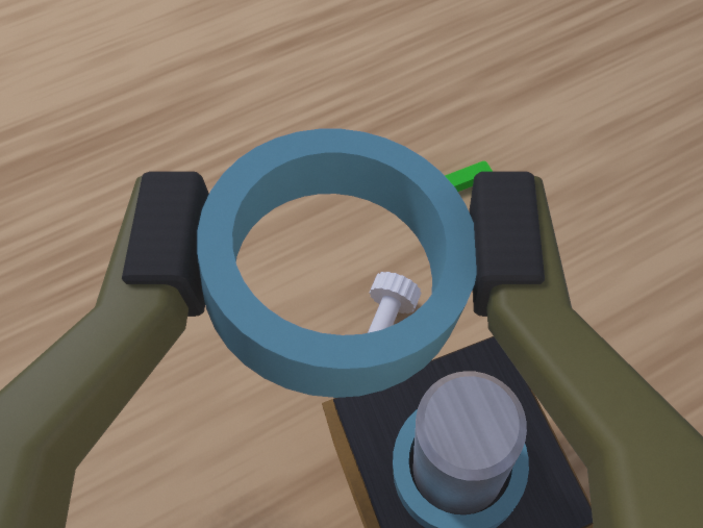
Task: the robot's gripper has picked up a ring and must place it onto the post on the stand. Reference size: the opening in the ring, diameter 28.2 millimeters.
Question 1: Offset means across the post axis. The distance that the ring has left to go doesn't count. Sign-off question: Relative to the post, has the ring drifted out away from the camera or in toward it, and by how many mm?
In toward the camera, 2.3 mm
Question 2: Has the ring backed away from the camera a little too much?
No
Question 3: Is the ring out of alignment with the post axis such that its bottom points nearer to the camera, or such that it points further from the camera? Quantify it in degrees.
3 deg nearer
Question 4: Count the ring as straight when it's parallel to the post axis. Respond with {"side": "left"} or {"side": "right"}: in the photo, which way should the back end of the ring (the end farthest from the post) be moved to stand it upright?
{"side": "left"}
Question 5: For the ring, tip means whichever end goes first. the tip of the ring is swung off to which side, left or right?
left
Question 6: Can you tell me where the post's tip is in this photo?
(471, 421)
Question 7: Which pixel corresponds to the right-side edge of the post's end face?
(519, 424)
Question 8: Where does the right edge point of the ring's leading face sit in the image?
(461, 292)
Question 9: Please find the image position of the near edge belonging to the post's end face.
(470, 469)
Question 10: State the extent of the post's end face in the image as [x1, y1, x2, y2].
[424, 376, 519, 469]
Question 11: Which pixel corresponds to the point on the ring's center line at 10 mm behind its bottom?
(341, 237)
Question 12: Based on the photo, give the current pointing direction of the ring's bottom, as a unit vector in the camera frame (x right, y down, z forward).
[-0.16, 0.52, 0.84]
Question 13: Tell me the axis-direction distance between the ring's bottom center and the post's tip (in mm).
74.7
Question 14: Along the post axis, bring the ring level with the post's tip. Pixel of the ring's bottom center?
(359, 423)
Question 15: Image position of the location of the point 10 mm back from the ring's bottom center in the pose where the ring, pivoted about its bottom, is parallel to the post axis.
(329, 239)
